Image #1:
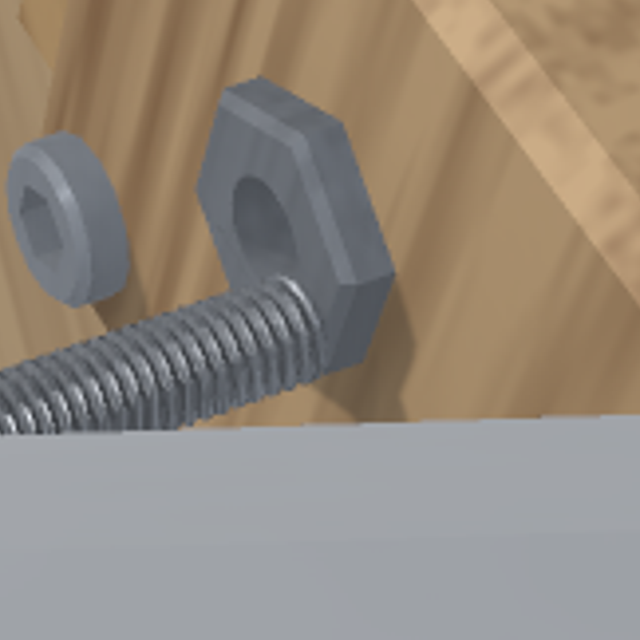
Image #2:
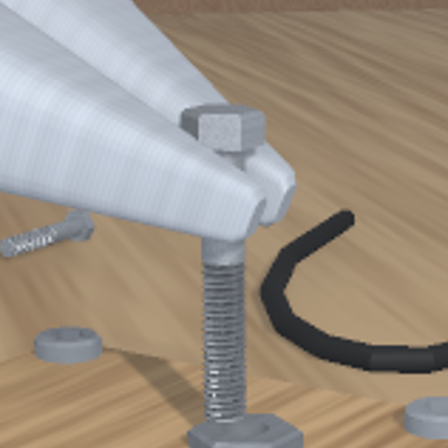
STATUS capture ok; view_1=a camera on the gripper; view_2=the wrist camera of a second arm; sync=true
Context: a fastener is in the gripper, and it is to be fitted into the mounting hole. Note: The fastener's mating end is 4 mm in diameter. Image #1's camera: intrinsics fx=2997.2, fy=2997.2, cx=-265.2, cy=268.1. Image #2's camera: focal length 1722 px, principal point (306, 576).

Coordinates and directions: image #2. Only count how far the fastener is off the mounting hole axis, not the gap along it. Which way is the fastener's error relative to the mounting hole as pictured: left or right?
Left

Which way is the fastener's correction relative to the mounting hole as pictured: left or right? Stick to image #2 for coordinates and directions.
Right

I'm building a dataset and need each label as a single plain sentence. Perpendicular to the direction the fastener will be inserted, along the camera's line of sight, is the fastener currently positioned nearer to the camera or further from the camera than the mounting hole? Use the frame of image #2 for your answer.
It is positioned further from the camera.

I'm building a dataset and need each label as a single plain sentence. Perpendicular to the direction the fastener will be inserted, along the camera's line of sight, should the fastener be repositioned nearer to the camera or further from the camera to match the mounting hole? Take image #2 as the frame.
It should be repositioned nearer to the camera.
